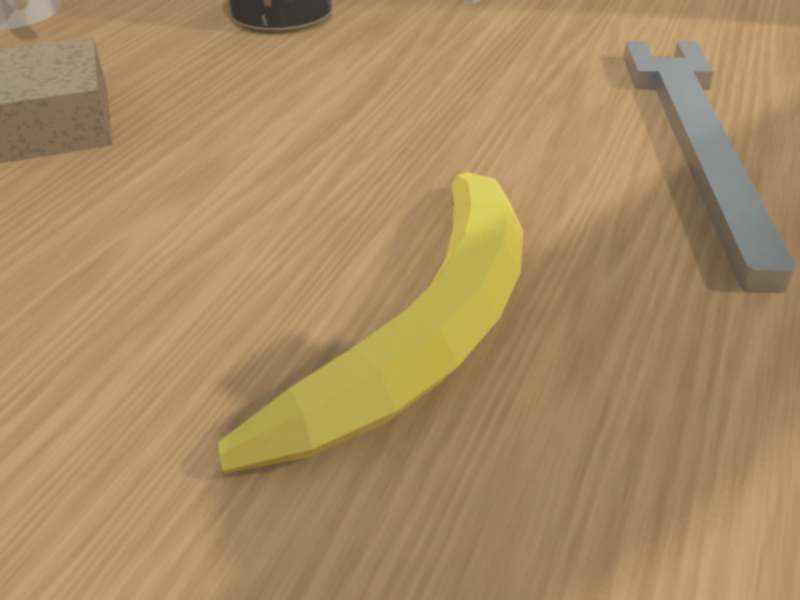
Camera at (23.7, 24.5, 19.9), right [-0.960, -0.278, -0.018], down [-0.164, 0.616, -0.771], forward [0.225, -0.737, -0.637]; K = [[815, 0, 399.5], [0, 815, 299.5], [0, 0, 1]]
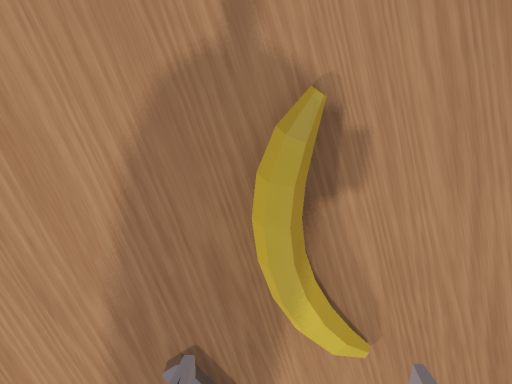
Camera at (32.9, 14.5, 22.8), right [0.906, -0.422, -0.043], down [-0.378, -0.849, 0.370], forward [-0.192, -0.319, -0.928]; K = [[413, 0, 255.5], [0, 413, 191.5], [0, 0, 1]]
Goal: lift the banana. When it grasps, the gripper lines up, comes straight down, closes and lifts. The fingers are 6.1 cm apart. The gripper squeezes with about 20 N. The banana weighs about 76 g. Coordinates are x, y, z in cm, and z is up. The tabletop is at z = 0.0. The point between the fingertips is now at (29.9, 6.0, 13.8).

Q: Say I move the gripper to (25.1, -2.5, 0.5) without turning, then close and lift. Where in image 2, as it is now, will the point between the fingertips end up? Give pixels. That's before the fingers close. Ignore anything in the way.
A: (273, 328)

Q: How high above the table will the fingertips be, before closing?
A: 0.5 cm

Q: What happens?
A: A finger hits the banana on the way in.

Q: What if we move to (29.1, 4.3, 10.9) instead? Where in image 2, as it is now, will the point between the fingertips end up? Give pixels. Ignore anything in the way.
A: (296, 346)

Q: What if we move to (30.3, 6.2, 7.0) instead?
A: (298, 243)

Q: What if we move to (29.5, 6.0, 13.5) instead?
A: (287, 365)

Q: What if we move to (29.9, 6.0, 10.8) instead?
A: (296, 304)
